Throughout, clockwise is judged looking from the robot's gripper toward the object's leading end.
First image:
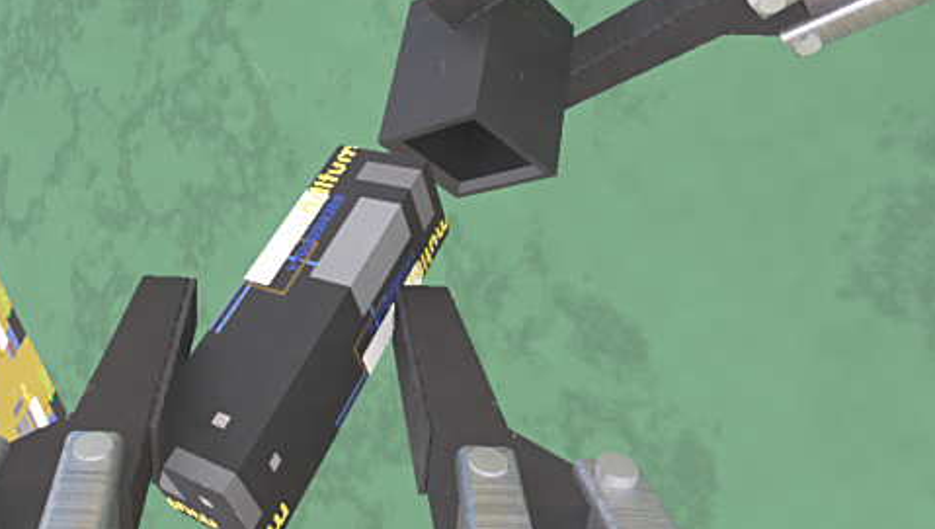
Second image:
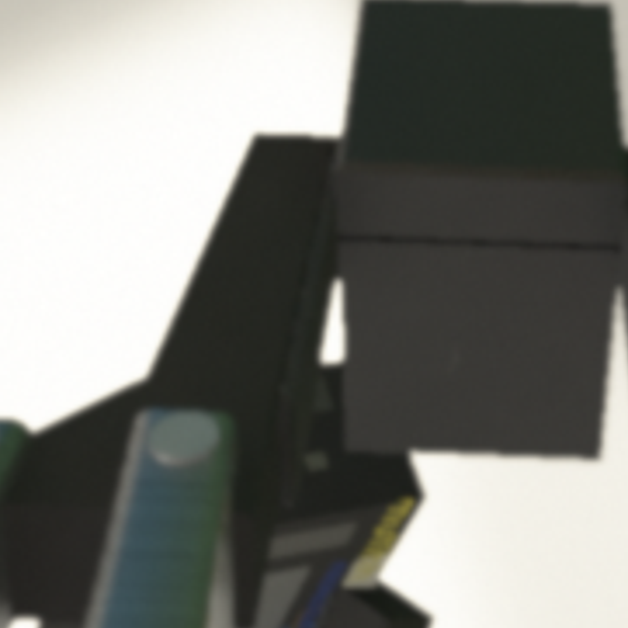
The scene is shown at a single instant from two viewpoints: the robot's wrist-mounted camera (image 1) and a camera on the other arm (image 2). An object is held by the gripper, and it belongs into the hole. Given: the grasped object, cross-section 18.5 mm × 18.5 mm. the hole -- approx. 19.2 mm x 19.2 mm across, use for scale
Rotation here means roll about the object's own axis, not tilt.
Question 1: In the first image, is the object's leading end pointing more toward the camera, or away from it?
Away
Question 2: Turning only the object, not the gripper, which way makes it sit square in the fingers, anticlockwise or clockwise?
Clockwise
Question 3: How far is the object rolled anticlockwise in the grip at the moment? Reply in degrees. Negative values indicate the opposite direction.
22
